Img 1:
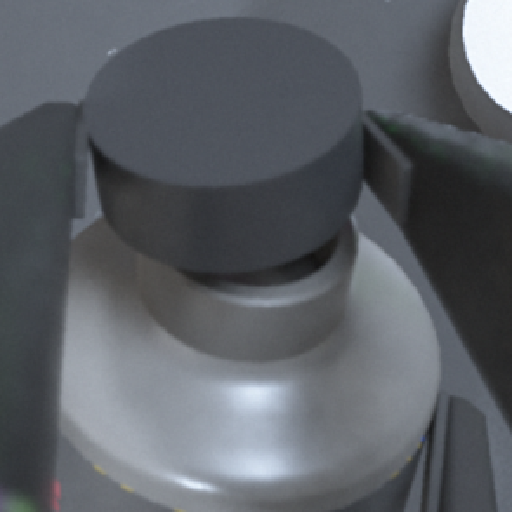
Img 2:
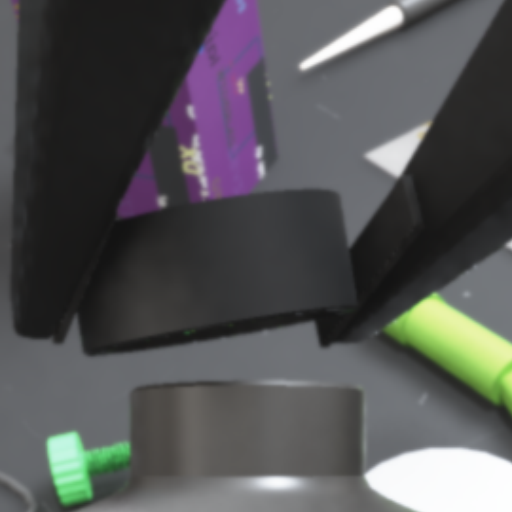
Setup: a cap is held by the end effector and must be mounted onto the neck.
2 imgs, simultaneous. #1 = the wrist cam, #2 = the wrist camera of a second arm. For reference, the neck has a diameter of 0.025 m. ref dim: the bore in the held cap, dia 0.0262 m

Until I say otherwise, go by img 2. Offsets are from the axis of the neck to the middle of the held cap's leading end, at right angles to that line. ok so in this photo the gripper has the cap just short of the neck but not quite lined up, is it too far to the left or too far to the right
too far to the left
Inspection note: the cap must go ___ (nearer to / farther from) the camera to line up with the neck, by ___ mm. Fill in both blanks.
Farther from, 1 mm
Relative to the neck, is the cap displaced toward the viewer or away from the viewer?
Toward the viewer
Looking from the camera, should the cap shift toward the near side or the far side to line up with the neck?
Far side
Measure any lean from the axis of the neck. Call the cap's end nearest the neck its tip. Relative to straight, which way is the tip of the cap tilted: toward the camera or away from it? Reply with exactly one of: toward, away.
away
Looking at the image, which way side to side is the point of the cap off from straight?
Right
